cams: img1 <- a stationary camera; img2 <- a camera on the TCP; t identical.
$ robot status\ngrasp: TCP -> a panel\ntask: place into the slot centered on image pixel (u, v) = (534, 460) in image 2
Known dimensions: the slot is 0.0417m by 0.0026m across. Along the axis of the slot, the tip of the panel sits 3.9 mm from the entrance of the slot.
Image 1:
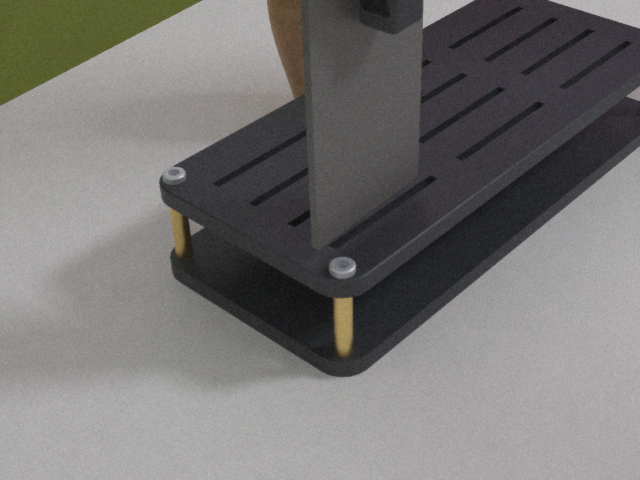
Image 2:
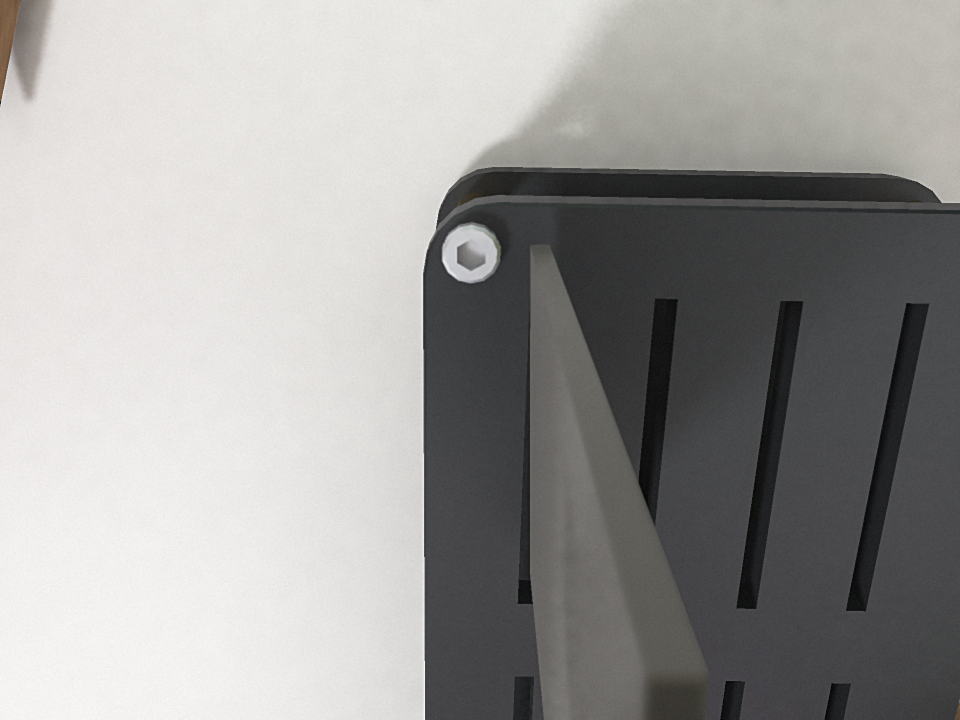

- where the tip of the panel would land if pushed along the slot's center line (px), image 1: (367, 222)

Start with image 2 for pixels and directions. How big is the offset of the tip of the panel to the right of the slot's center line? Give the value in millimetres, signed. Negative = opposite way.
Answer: 1.2

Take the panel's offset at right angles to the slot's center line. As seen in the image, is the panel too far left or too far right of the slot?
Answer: Too far right
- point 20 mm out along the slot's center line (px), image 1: (386, 145)
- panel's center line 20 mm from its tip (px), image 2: (552, 507)
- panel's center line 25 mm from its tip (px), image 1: (366, 126)
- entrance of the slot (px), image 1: (385, 210)

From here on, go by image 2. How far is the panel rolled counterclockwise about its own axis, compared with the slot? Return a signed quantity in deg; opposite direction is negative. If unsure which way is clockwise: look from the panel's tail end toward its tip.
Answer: 2.2

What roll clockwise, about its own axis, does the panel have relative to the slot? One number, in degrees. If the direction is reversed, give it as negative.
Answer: -2.2
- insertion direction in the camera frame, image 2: [0.01, -0.34, 0.94]
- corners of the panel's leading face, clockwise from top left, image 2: (530, 244), (549, 244), (546, 572), (530, 573)
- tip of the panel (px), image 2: (538, 420)
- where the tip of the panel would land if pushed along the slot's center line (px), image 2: (536, 407)
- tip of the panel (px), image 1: (367, 210)
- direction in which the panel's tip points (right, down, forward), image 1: [0.03, 0.80, 0.60]

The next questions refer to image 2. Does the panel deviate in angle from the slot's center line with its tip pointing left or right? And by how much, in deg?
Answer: 0.2 degrees left

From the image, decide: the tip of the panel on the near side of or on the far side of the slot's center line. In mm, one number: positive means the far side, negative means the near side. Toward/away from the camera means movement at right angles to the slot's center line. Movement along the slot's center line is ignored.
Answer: -7.0

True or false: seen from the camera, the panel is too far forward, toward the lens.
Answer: True

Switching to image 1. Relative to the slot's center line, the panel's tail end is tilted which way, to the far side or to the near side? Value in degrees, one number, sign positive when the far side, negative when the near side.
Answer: -0.1
